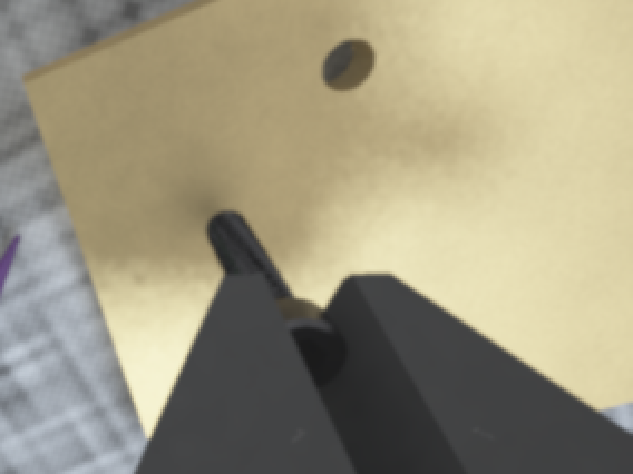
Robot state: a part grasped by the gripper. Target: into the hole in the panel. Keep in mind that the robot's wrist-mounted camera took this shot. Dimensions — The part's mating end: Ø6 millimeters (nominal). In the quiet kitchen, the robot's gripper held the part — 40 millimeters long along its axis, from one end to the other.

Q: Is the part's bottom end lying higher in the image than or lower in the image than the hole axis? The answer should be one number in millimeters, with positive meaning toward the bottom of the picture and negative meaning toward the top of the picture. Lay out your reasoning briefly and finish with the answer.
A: Tip at (225, 227), hole at (348, 65)
Gap along the axis ≈ 3.4 mm
Pushed straight in, it lands at (219, 220)
Its miss has a component of 160.2 px toward the bottom of the picture
Scale that way ≈ 7.03 px/mm
Offset = 160.2 / 7.03 = 22.8 mm
Final answer: +22.8
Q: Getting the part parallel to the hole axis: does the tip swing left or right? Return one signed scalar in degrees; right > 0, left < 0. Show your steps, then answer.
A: Tip at (225, 227)
10 mm back along its center line: (239, 252)
If it were straight, that would be at (246, 252)
The difference has a component of 6.9 px left
At about 7.34 px/mm, that's 6.9 / 7.34 = 0.9 mm
Its rear end leans asin(0.9 / 10) = 5° that way, so its tip points right
Final answer: -5
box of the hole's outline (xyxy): [321, 38, 375, 91]
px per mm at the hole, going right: 7.4
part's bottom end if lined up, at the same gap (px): (359, 69)
